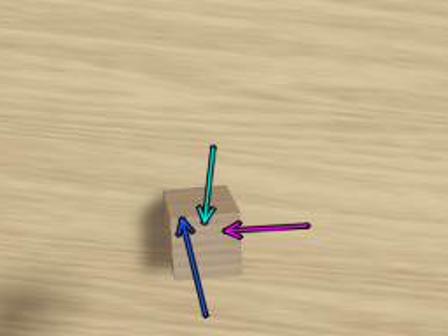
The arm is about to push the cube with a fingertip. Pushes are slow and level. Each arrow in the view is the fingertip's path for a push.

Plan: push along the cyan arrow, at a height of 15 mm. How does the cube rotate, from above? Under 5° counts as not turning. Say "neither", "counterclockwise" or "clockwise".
neither
